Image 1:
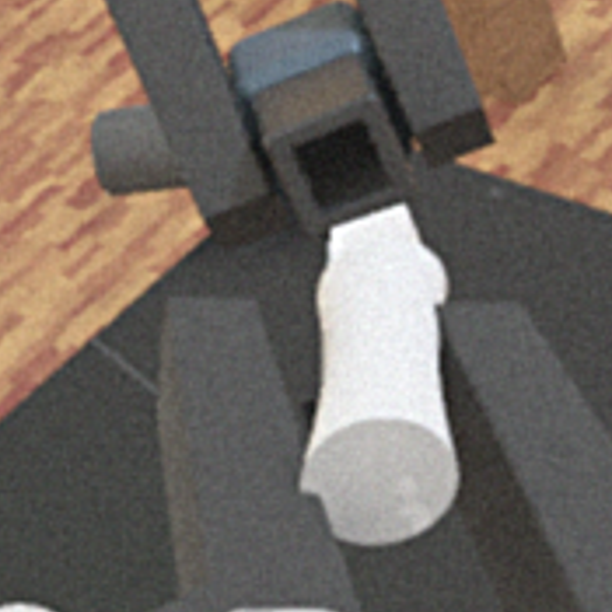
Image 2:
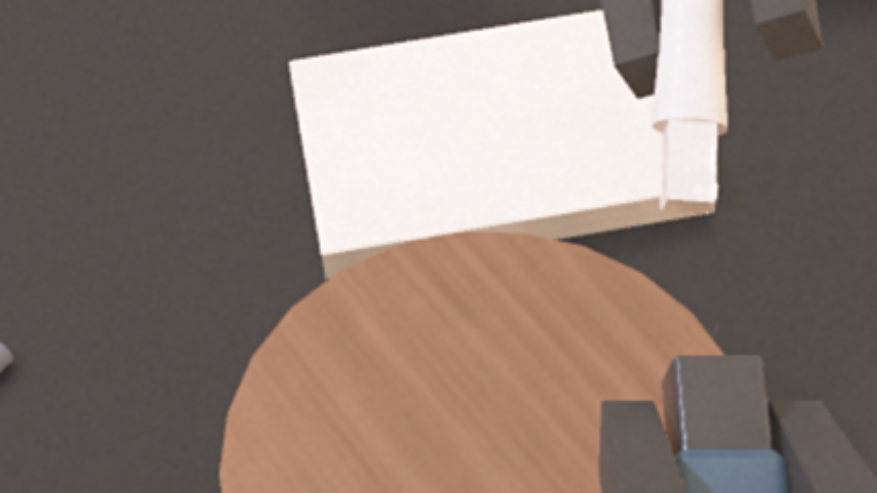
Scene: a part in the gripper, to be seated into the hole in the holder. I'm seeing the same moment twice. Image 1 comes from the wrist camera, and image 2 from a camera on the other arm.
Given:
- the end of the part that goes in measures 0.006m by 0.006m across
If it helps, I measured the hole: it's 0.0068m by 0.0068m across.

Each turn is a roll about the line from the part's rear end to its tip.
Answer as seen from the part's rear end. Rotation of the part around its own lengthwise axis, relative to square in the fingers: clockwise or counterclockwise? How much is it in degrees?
24° counterclockwise
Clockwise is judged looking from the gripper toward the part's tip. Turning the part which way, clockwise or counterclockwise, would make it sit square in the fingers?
clockwise
